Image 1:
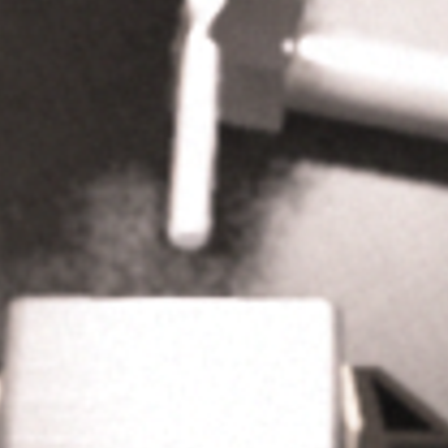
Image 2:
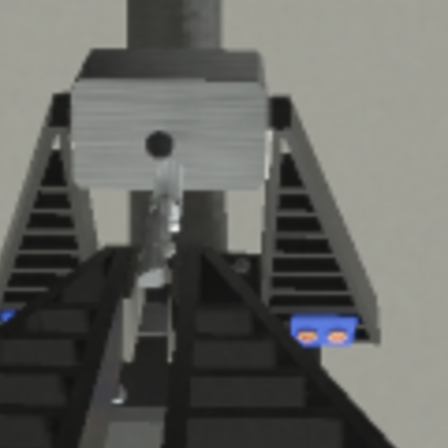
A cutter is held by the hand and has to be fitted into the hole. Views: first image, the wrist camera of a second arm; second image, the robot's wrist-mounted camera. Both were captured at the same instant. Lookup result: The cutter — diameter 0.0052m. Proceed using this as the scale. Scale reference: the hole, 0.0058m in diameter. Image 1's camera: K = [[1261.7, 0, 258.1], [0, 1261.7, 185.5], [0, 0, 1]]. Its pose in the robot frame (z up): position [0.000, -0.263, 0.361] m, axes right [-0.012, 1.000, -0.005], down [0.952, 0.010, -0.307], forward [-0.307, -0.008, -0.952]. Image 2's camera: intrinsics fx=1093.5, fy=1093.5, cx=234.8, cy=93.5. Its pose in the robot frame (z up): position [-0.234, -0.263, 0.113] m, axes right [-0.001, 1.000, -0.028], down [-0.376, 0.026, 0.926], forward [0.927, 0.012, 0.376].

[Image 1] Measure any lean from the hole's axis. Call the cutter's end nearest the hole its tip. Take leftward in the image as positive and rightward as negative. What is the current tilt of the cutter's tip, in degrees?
2°

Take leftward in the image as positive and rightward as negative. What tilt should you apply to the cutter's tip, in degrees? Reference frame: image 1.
-2°

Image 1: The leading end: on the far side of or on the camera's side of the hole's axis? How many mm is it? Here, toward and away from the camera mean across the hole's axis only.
camera's side, 2.2 mm

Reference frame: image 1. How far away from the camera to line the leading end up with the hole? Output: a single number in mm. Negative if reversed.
+2.2

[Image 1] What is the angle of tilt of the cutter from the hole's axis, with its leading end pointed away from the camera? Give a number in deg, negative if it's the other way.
-8

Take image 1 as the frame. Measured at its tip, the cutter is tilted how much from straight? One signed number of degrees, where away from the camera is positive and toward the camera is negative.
-8°

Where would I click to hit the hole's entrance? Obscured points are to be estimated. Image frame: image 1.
(162, 325)

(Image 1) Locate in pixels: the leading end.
(188, 239)

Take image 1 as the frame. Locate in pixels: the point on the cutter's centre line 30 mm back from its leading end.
(201, 50)

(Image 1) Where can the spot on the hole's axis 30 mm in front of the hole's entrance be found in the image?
(172, 109)

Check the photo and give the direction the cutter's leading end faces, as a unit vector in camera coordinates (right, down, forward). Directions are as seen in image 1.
[-0.03, 0.85, -0.53]

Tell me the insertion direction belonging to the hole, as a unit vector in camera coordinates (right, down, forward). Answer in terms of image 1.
[-0.01, 0.91, -0.40]

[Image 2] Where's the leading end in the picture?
(170, 172)

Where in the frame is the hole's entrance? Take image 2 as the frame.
(159, 144)

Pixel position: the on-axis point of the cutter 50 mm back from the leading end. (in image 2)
(160, 243)

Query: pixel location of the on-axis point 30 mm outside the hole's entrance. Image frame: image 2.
(148, 199)

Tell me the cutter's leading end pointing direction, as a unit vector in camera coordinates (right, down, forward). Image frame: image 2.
[-0.03, -0.14, 0.99]

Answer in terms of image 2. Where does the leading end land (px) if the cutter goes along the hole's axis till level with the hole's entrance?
(173, 154)

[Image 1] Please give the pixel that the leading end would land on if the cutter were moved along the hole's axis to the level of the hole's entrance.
(185, 320)

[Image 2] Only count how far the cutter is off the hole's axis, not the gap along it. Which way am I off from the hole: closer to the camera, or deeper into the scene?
Deeper into the scene.
